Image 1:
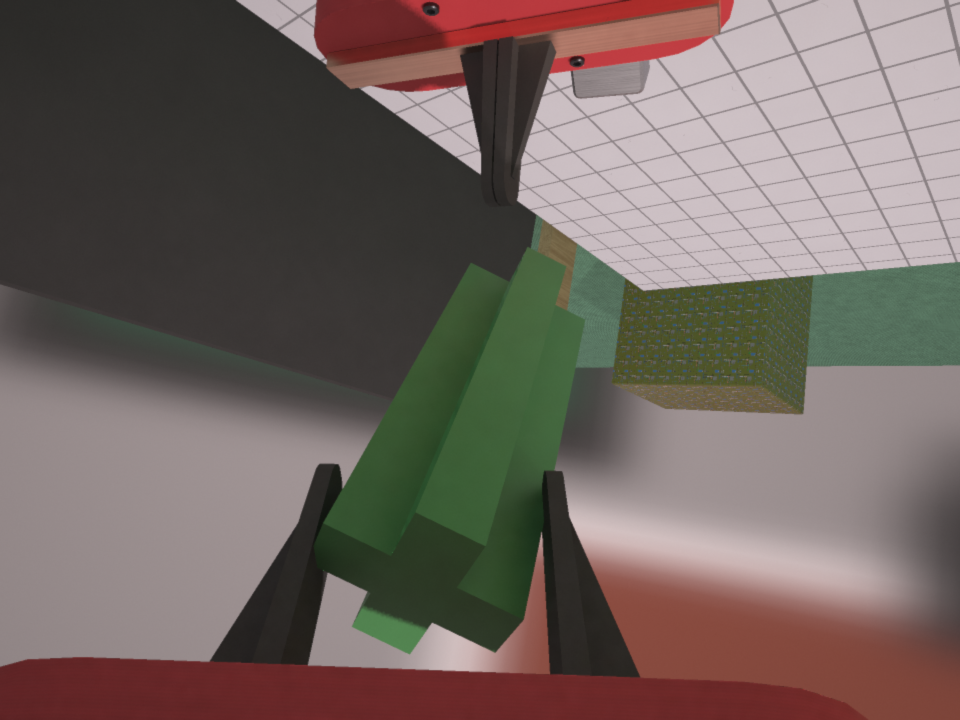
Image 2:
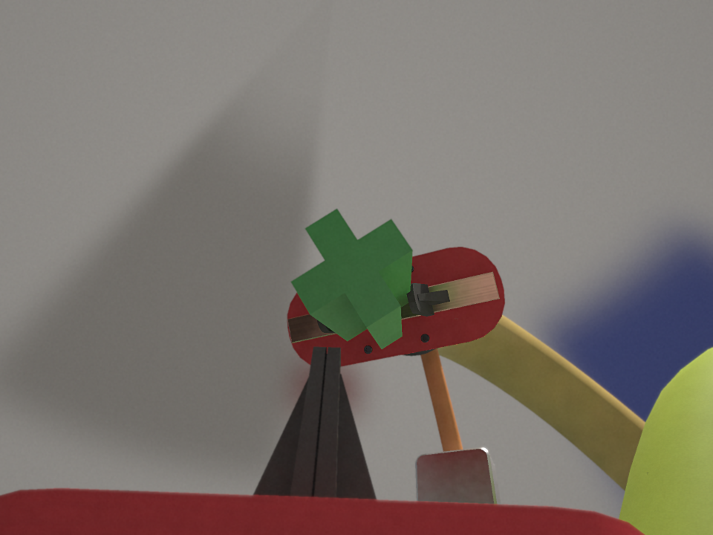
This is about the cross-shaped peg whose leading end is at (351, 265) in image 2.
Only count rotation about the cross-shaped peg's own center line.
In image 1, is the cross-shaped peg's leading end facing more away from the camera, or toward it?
away
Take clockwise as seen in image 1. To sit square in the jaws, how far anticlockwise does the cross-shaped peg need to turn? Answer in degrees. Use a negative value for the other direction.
22
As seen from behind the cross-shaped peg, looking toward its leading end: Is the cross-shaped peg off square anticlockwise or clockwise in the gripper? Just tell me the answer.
clockwise
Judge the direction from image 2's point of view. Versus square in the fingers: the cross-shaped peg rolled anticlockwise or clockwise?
anticlockwise
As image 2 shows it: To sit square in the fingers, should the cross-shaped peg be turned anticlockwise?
no
